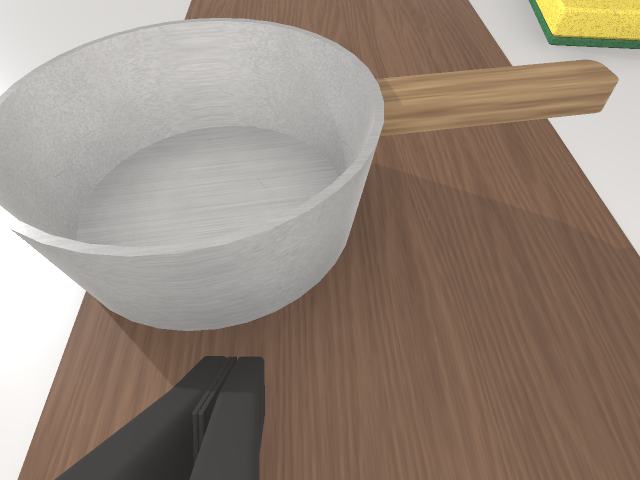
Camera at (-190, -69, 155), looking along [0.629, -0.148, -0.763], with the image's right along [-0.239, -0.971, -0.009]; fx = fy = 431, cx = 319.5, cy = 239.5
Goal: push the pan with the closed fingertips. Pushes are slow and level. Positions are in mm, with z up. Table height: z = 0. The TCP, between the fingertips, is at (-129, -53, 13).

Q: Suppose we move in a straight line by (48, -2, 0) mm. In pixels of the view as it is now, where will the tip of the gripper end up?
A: (225, 273)

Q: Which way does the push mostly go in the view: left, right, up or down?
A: up

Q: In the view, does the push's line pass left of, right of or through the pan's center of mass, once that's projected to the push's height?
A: Through it

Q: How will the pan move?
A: It slides along with almost no turn.
